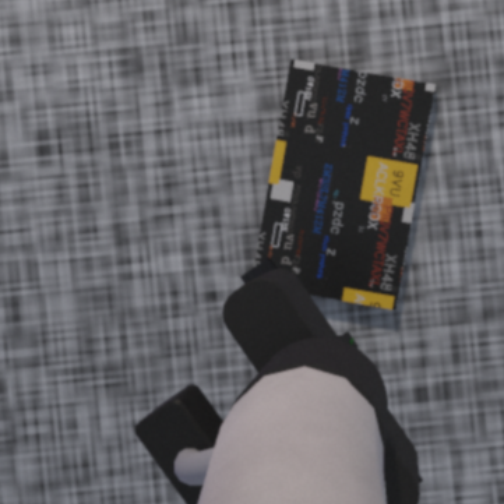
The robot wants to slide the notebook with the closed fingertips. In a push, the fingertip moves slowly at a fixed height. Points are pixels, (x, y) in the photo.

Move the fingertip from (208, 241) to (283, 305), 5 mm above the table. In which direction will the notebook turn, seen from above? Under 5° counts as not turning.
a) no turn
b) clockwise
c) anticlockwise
c
